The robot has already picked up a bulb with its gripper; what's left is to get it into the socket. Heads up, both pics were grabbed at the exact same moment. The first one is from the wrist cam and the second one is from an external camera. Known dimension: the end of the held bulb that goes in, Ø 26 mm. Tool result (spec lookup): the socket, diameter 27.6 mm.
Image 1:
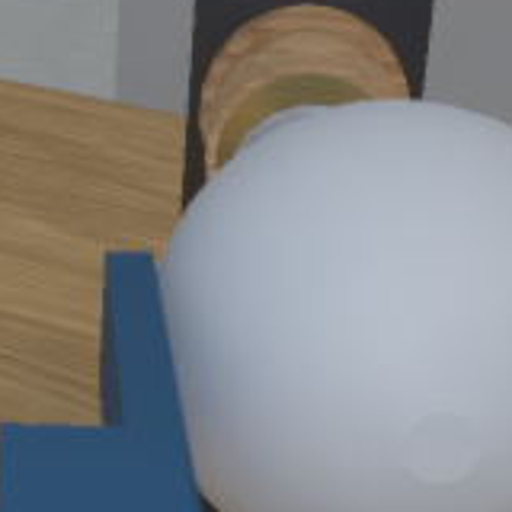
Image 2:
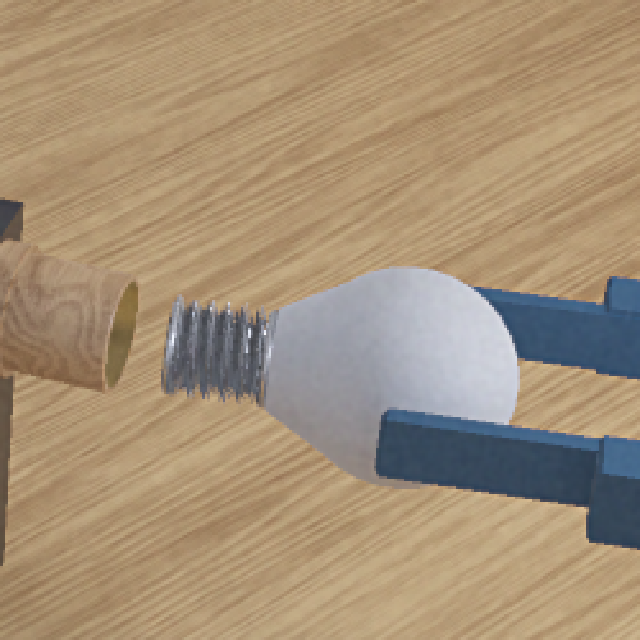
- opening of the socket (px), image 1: (306, 162)
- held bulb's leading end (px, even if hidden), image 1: (310, 187)
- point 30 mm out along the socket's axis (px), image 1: (309, 225)
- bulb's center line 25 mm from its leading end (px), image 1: (338, 243)
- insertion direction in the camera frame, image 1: [0.17, -0.36, 0.92]
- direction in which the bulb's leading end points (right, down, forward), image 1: [0.04, -0.36, 0.93]
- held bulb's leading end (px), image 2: (169, 344)
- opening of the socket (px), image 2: (122, 334)
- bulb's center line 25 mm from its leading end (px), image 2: (269, 358)
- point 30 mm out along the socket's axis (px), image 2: (237, 360)
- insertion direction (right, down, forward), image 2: [-0.93, -0.22, 0.30]
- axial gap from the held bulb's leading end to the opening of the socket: 12.2 mm
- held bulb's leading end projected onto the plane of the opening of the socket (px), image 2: (122, 334)
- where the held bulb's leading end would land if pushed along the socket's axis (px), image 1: (308, 163)
